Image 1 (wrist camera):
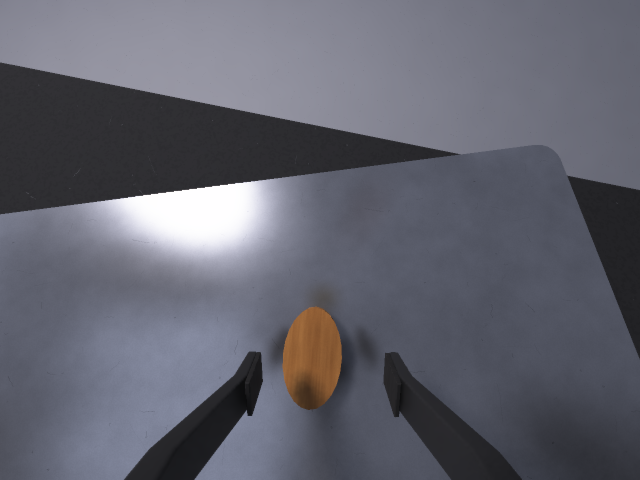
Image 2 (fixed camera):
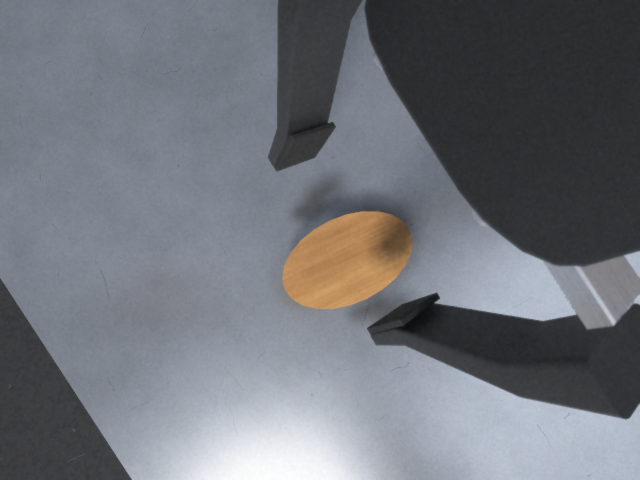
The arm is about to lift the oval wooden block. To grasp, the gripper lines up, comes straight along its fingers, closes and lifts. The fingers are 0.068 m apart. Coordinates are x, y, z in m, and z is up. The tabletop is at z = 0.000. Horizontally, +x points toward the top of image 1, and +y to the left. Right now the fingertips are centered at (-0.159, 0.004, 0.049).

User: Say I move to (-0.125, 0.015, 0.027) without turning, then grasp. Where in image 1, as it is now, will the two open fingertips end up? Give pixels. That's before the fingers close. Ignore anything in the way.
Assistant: (257, 302) and (357, 302)

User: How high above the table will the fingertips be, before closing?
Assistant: 0.027 m

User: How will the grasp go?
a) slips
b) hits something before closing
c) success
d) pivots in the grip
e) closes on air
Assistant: e

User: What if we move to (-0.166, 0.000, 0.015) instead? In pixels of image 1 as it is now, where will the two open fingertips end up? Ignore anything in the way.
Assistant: (279, 362) and (378, 363)

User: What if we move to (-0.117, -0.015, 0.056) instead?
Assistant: (297, 289) and (417, 289)

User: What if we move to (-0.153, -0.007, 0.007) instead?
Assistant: (291, 341) and (384, 341)

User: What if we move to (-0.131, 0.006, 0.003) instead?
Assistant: (276, 309) and (365, 309)
